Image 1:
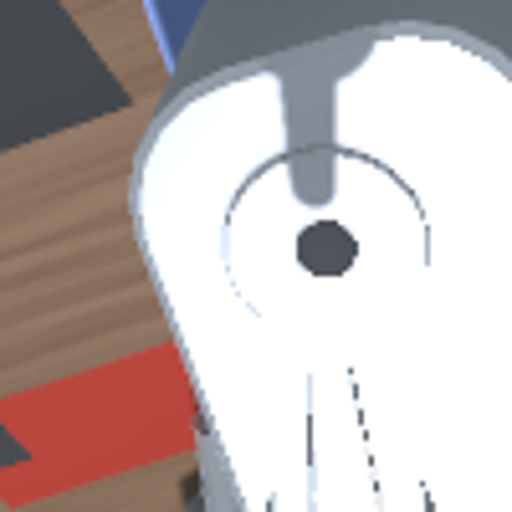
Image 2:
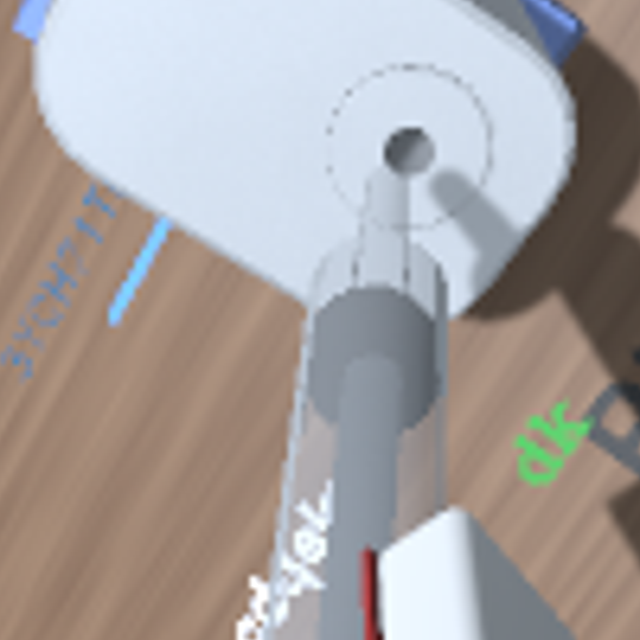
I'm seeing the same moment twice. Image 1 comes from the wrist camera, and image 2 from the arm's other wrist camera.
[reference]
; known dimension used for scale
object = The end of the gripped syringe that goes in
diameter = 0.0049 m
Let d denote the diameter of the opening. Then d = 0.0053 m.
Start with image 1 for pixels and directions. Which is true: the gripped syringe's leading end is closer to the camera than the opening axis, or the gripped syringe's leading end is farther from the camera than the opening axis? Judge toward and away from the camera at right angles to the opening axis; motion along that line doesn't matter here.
farther

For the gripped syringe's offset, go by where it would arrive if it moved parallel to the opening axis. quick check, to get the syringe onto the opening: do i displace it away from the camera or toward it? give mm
toward the camera, 4 mm

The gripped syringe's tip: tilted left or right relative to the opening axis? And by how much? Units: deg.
left, 8 degrees

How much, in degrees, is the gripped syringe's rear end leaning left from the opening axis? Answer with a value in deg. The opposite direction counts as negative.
-8

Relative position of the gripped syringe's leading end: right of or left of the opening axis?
right

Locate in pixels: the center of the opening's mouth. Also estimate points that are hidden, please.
[326, 249]

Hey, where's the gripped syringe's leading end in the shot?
[329, 378]

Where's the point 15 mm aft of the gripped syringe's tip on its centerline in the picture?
[342, 475]

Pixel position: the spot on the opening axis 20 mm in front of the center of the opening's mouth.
[304, 356]

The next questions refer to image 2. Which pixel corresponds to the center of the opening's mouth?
[409, 152]

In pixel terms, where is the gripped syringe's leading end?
[386, 185]

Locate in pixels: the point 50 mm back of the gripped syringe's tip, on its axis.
[365, 476]

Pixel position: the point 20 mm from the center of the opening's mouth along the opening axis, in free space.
[428, 224]

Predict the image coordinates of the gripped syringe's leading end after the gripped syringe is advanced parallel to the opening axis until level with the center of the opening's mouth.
[375, 131]

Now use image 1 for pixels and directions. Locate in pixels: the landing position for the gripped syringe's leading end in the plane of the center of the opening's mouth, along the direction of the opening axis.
[344, 294]
